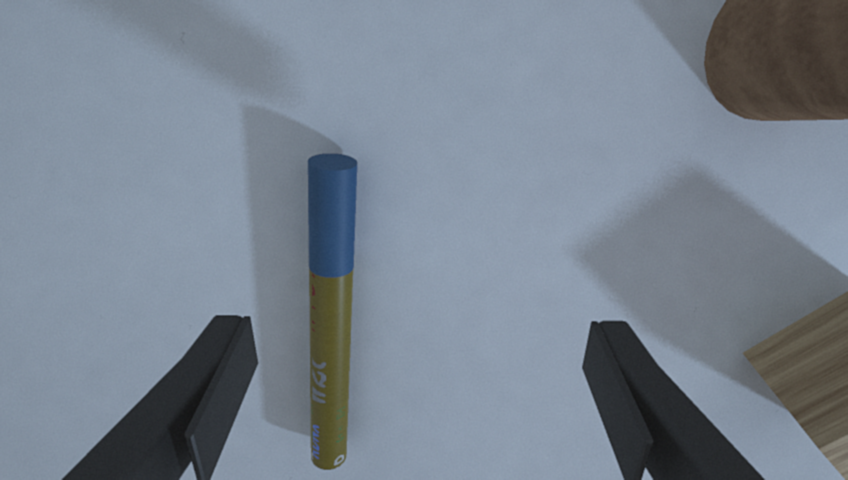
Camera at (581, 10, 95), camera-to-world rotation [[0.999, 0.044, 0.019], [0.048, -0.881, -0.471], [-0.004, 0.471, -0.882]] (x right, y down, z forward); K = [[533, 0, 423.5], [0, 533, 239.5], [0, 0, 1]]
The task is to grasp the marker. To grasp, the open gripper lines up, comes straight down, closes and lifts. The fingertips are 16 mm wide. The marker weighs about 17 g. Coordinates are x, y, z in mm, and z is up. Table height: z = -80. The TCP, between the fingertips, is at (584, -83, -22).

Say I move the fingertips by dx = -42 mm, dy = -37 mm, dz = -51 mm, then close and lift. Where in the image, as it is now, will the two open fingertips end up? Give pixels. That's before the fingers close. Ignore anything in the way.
(193, 328) and (426, 331)

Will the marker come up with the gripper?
Yes

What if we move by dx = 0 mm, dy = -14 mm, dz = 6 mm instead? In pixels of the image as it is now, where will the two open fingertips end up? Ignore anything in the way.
(253, 395) and (581, 399)

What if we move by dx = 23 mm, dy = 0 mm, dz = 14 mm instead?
(329, 379) and (690, 384)

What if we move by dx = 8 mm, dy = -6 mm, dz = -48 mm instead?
(316, 268) and (568, 272)

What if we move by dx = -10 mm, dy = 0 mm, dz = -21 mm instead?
(240, 295) and (534, 299)

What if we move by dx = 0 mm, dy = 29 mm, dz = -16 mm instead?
(260, 218) and (591, 223)

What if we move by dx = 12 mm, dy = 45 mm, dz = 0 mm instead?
(285, 190) and (671, 196)

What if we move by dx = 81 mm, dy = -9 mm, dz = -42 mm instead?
(519, 293) and (775, 297)
